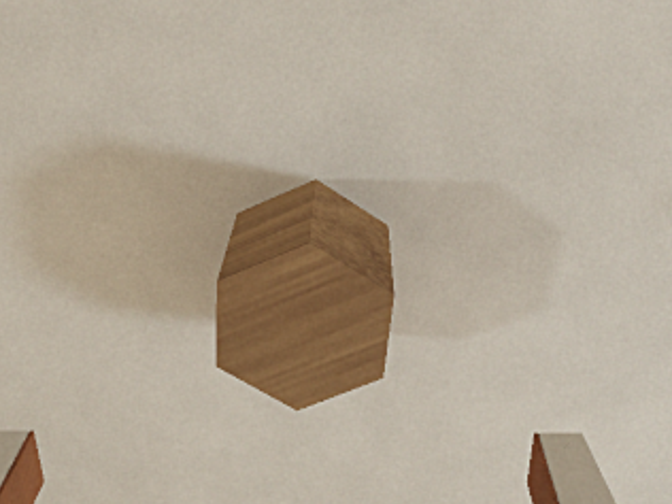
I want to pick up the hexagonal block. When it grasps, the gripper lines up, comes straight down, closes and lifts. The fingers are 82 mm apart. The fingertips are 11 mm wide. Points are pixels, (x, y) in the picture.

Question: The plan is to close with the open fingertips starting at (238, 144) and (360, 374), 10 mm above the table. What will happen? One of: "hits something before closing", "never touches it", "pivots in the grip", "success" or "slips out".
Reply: success
